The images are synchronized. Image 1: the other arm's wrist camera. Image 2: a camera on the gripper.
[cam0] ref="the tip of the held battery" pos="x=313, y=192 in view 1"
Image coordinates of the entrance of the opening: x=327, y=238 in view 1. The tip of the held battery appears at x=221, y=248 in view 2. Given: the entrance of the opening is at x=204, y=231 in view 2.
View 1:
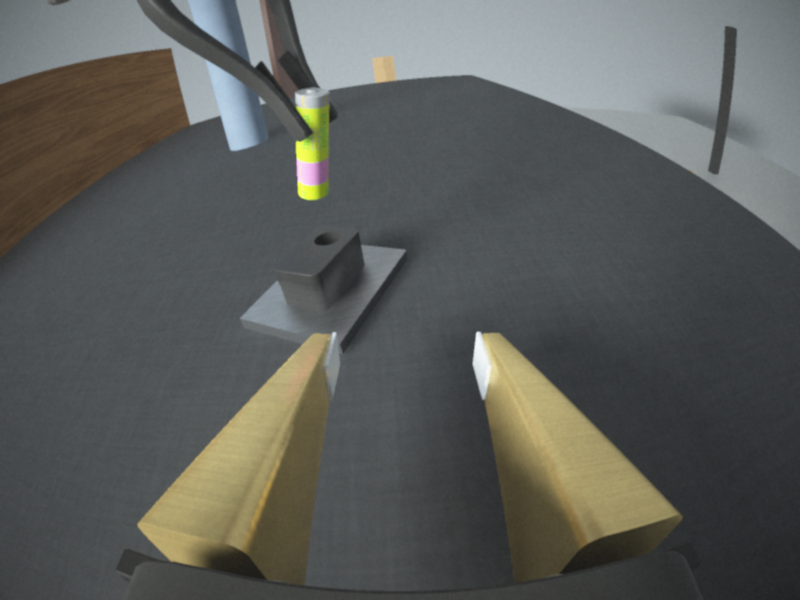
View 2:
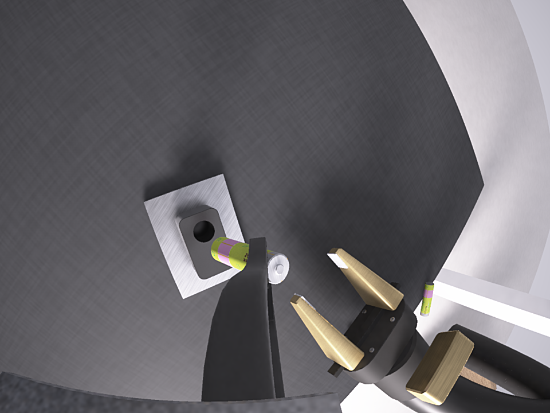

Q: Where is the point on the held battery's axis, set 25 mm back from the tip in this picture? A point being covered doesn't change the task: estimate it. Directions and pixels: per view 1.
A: x=312, y=145
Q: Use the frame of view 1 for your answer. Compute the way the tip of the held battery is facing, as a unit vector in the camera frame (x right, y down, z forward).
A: [-0.11, 0.68, 0.72]
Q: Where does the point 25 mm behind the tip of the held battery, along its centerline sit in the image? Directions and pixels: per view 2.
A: x=246, y=257
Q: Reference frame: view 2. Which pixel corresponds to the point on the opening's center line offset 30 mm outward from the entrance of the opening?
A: x=215, y=241
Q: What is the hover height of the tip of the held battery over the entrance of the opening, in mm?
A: 29.0
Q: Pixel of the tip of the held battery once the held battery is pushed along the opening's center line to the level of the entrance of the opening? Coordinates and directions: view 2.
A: x=209, y=238
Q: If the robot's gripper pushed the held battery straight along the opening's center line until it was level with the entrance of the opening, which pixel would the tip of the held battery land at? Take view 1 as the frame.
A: x=325, y=244
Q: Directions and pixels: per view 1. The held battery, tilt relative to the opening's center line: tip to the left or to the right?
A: Left
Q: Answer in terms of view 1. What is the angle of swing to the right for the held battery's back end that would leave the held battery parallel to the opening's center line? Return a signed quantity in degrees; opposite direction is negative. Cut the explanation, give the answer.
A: -9.6
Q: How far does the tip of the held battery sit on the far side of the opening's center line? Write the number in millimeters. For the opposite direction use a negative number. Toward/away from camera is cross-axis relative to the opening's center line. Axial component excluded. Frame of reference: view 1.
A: -5.9
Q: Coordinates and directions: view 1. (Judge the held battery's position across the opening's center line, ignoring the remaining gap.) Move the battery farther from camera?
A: Yes
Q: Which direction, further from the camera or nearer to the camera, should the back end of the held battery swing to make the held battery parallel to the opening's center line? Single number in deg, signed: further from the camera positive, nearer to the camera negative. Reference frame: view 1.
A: +11.5
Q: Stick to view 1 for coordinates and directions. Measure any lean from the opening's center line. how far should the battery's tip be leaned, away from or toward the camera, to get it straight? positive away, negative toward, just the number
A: -11.5°
